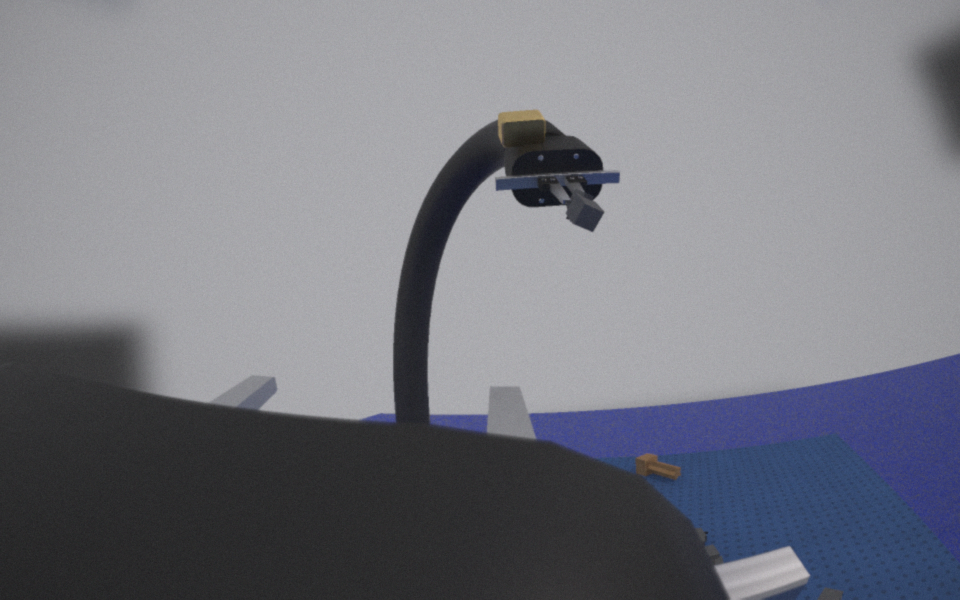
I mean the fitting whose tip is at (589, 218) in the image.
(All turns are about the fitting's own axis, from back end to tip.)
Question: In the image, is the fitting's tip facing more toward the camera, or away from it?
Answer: Toward
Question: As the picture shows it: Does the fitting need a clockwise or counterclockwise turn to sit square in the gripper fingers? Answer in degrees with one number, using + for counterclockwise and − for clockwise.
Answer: +28
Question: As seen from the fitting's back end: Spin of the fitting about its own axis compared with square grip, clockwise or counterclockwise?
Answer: Counterclockwise
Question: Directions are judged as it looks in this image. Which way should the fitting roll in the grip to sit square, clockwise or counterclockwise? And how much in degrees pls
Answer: 28° counterclockwise
